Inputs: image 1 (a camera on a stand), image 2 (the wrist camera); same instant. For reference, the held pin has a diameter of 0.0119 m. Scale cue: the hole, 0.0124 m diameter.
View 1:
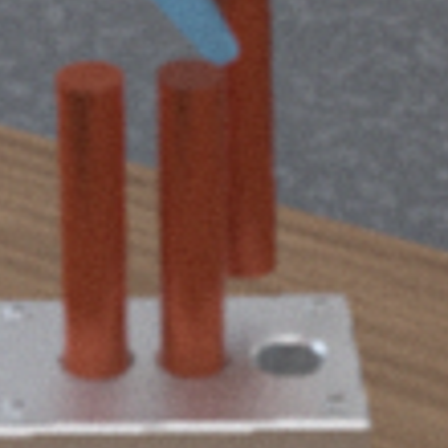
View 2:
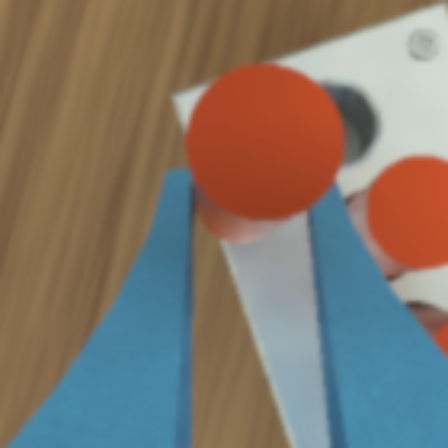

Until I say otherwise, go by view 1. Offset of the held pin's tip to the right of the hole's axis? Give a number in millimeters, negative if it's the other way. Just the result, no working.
-7.9

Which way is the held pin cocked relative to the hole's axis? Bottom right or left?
Right

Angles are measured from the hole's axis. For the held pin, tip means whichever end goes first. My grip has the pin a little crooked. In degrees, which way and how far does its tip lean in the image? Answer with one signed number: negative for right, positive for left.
-1.5°

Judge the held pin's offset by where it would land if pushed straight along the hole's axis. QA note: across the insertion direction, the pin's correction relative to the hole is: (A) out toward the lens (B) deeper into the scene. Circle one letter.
A

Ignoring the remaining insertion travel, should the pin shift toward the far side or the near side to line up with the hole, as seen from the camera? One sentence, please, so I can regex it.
It should shift toward the near side.

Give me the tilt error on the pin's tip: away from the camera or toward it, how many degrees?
Away from the camera, 1.5°

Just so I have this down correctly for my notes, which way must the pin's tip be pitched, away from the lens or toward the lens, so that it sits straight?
Toward
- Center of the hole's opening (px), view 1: (289, 356)
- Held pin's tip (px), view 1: (245, 262)
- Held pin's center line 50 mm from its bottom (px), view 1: (238, 18)
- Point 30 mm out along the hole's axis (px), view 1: (290, 209)
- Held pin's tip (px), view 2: (238, 200)
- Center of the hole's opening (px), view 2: (334, 124)
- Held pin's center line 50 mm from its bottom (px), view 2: (249, 176)
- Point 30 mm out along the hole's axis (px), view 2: (348, 94)
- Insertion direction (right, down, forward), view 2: [0.07, 0.15, 0.99]
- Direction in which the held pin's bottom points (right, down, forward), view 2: [0.04, 0.13, 0.99]
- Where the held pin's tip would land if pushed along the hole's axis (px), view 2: (239, 205)
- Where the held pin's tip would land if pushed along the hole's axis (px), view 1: (245, 307)
